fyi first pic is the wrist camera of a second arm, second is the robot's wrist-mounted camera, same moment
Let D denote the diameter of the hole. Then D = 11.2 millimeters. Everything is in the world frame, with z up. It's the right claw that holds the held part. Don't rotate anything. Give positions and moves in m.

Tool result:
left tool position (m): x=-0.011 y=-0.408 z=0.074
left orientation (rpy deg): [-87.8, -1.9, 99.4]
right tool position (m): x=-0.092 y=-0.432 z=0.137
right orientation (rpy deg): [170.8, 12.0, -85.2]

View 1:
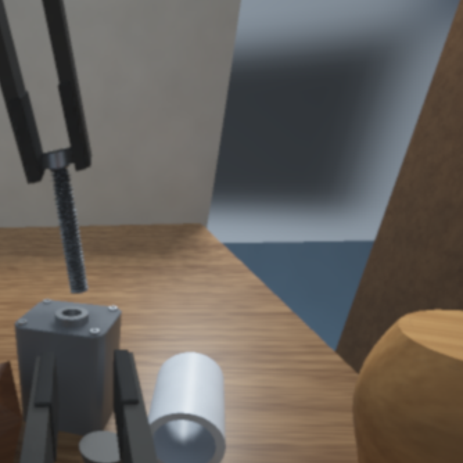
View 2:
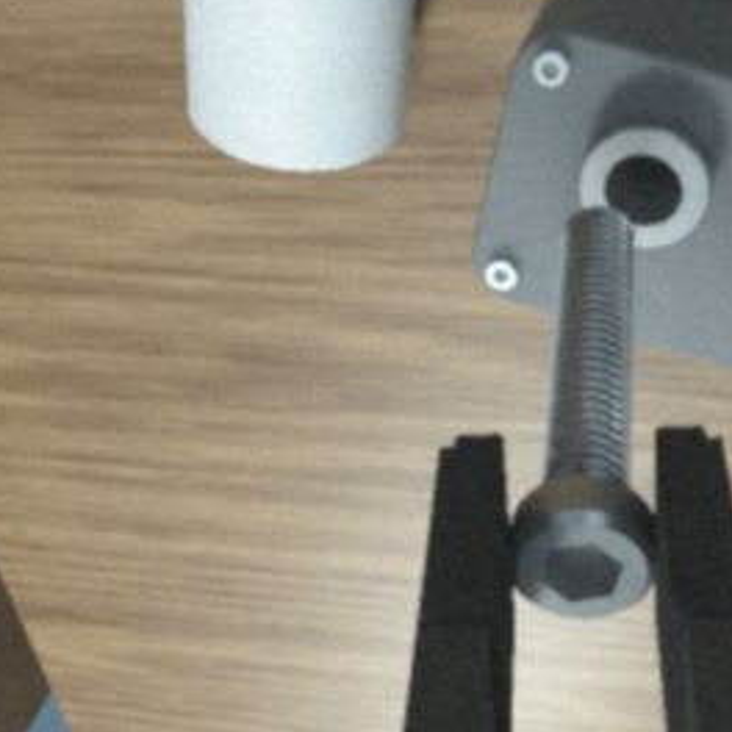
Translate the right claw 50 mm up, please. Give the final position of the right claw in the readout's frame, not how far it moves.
x=-0.092 y=-0.432 z=0.187
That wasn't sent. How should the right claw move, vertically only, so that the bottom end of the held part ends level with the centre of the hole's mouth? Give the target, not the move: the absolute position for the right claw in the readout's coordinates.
x=-0.092 y=-0.432 z=0.125
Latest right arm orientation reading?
[170.8, 12.0, -85.2]
